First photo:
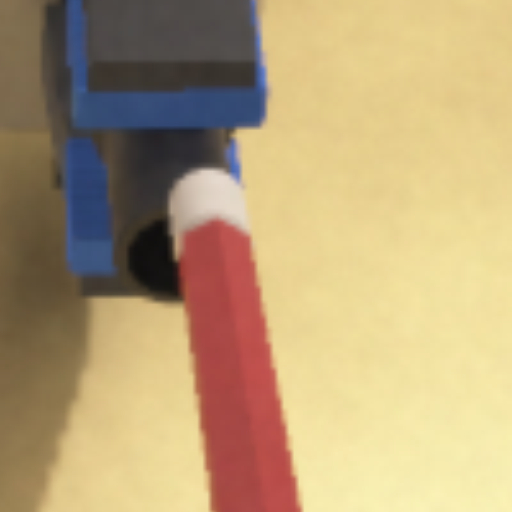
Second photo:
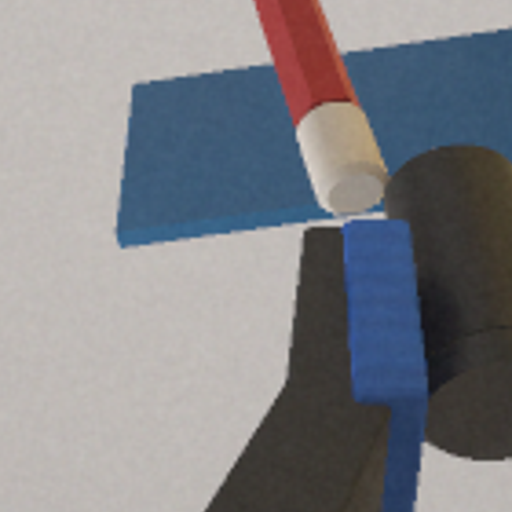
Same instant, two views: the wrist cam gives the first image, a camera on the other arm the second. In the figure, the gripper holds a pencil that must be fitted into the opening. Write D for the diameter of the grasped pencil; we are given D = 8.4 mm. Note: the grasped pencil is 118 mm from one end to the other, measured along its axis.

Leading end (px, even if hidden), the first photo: (205, 198)
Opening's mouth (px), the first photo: (177, 256)
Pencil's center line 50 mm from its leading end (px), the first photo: (247, 459)
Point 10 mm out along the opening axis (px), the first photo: (183, 310)
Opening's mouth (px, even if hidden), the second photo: (451, 191)
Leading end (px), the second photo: (355, 194)
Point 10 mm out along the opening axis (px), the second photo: (435, 128)
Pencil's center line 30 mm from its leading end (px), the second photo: (294, 24)
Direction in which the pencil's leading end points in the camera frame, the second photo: [0.20, 0.62, -0.76]
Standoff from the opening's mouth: 2.5 mm
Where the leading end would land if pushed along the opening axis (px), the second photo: (358, 211)
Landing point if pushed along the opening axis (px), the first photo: (204, 185)
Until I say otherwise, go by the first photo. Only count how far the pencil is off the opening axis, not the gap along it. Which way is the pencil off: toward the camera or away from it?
Toward the camera, 9.6 mm.
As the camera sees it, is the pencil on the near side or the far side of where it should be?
the near side
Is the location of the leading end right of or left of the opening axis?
Right
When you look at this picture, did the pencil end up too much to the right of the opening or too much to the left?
right
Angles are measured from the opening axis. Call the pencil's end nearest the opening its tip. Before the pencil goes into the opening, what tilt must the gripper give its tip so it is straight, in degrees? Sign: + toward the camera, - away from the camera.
+7.8°
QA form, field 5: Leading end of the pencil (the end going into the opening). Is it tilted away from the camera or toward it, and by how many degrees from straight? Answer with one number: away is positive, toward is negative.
7.8°
